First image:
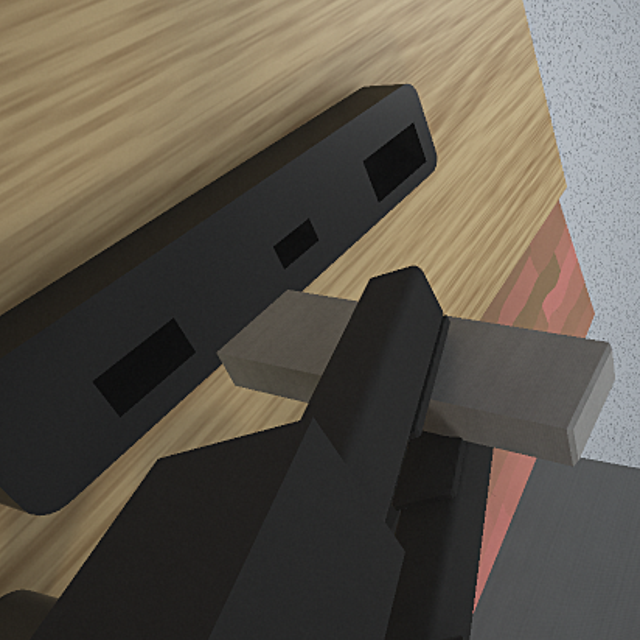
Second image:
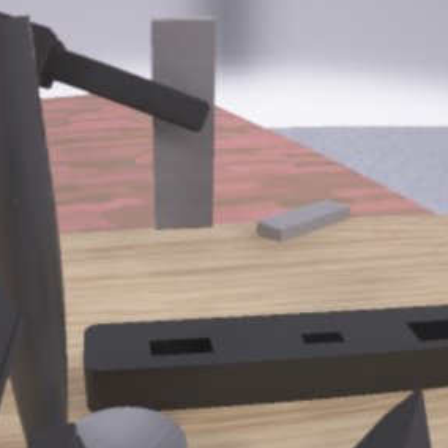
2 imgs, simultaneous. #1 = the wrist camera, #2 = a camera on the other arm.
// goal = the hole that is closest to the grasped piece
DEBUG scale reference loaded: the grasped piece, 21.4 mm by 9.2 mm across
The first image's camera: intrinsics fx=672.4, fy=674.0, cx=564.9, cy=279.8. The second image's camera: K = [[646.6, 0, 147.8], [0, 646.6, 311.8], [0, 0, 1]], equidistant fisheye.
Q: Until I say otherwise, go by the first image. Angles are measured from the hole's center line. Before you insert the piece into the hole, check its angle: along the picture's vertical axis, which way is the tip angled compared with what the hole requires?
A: Up

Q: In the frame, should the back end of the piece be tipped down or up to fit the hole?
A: up

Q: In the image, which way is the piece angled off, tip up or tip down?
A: Tip up

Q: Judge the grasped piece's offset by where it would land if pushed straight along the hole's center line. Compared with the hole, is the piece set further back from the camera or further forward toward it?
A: Further forward

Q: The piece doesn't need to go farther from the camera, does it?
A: Yes, it does.

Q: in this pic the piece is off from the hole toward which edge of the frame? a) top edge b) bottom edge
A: a

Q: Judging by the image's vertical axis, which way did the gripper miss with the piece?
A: Up

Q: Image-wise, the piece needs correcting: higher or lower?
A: Lower

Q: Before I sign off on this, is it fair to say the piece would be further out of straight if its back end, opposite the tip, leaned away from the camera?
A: Yes

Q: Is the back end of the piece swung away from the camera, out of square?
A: Yes
